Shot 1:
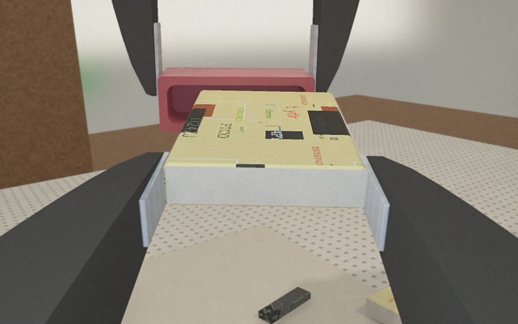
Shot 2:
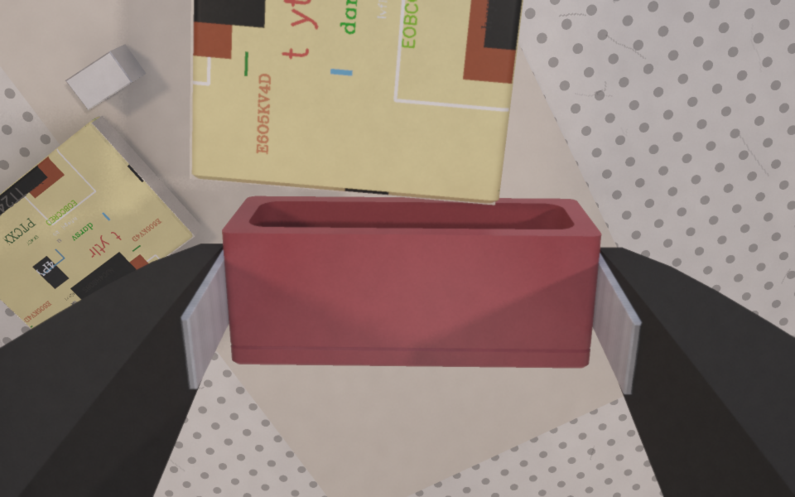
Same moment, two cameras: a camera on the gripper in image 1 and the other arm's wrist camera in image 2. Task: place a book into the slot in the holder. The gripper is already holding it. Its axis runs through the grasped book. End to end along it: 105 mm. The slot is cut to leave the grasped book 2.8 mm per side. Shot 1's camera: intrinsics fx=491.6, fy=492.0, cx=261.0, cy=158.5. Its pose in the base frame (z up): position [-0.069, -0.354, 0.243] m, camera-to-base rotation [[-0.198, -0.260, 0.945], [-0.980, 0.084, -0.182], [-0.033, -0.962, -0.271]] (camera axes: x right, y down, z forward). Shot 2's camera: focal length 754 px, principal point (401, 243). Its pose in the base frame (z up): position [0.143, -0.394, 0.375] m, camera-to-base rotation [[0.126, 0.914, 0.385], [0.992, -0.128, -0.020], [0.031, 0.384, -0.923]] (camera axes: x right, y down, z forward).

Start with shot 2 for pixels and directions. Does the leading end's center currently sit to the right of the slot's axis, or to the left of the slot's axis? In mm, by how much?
Left, 16 mm
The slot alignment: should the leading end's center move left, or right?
Right
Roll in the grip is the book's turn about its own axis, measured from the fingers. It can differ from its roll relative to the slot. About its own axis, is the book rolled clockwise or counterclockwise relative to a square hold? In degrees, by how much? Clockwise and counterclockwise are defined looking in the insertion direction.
0°
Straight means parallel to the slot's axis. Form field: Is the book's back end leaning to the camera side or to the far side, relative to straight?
The back end leans 3° to the far side.
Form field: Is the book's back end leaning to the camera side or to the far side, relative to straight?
The back end leans 3° to the far side.
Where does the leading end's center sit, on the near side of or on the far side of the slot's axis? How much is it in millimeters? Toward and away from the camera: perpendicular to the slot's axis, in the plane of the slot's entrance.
Near side, 1 mm
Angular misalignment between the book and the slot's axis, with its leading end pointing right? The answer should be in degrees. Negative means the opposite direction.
-5
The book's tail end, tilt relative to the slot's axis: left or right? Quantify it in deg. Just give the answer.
Right, 5°
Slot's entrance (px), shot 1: (237, 104)
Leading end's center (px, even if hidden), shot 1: (265, 105)
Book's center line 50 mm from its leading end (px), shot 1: (265, 135)
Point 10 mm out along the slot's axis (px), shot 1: (237, 108)
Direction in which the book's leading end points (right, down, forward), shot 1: [0.01, -0.38, 0.92]
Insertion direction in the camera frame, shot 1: [-0.07, -0.33, 0.94]
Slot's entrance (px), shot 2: (411, 214)
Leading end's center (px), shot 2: (347, 185)
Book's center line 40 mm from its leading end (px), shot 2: (358, 17)
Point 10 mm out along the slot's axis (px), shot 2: (411, 175)
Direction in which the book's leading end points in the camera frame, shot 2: [-0.09, 0.96, 0.27]
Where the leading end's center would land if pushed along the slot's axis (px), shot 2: (347, 215)
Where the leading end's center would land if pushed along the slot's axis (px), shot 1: (264, 102)
